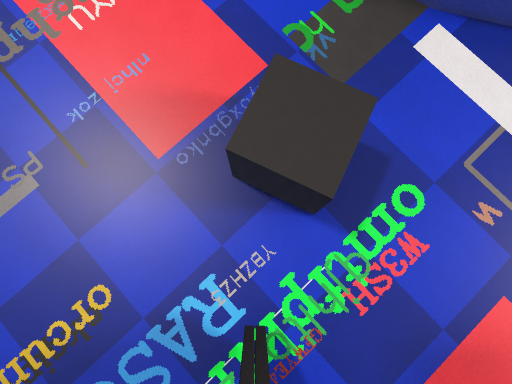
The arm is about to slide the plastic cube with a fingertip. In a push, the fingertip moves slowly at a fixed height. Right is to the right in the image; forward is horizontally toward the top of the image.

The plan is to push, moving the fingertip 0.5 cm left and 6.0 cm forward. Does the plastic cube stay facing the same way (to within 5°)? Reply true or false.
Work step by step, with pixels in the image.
The push goes from (254, 337) to (241, 156).
In the image, it goes mostly up.
The center of mass is at (296, 141). Projected to the push's height, it's at (294, 148).
The push's line passes left of the center of mass.
Pushing up, left of the center of mass, turns it clockwise.
Answer: false
